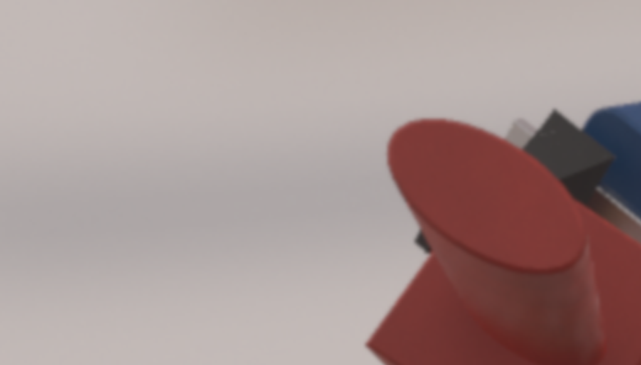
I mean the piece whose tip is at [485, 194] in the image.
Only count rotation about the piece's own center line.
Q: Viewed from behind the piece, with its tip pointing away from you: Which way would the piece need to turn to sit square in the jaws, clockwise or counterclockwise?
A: counterclockwise
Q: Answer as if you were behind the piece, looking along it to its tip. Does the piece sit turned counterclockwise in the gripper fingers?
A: no
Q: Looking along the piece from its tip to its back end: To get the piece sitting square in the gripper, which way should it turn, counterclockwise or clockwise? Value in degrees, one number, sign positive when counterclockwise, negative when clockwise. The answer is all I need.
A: -6.7
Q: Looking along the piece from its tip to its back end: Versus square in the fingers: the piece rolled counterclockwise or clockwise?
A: counterclockwise
